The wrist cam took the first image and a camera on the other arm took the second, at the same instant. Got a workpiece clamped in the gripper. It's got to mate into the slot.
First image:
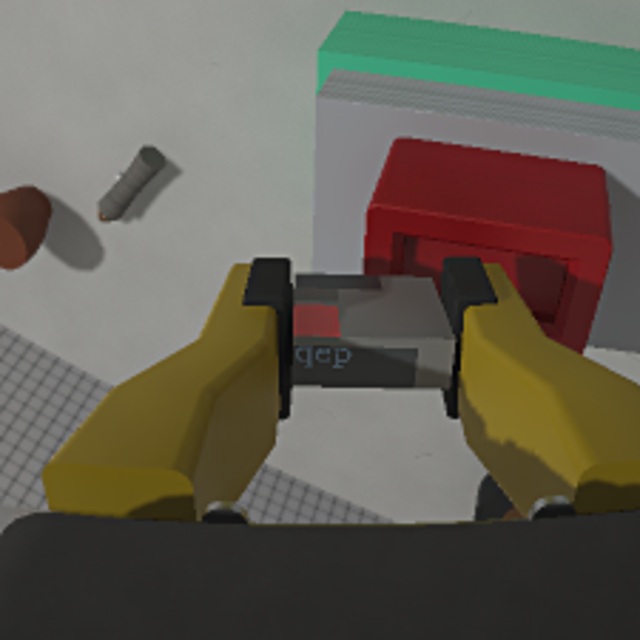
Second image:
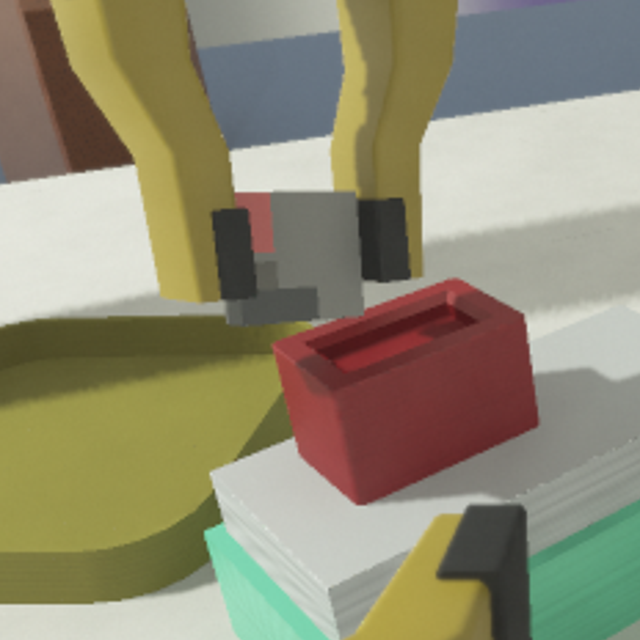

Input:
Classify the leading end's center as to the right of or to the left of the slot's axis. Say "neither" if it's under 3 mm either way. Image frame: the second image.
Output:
left
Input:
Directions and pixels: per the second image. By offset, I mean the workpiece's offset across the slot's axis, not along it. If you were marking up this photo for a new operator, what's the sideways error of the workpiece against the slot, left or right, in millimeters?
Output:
Left, 20.8 mm
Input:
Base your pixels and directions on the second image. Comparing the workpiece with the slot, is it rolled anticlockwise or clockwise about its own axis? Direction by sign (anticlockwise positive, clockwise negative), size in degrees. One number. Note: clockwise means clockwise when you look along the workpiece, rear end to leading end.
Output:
0
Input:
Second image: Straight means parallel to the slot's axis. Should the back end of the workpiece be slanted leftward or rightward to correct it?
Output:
It should be slanted leftward.
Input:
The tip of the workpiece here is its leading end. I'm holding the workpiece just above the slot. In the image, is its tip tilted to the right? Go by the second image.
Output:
No
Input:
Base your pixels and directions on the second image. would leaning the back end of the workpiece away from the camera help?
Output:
no
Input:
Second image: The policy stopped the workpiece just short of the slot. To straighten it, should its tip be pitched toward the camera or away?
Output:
Its tip should be pitched away from the camera.
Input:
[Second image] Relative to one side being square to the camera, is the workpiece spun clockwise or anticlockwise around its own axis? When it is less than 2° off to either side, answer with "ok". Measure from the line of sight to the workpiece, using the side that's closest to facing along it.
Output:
anticlockwise
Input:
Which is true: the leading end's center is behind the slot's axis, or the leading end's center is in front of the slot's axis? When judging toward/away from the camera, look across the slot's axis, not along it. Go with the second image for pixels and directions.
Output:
in front
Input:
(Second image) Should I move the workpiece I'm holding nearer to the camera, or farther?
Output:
I should move it farther.
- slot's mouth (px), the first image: (480, 287)
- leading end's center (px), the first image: (361, 297)
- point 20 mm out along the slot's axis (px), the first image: (470, 353)
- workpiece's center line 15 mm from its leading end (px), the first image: (367, 331)
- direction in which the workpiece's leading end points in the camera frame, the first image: [-0.04, -0.26, 0.97]
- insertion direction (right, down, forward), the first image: [0.23, -0.49, 0.84]
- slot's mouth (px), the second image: (400, 329)
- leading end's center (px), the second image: (296, 320)
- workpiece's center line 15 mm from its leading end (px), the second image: (291, 249)
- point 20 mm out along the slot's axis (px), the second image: (384, 247)
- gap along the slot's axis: 1.02 cm
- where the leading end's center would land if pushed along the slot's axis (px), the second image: (306, 362)
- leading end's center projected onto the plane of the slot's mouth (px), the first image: (372, 266)
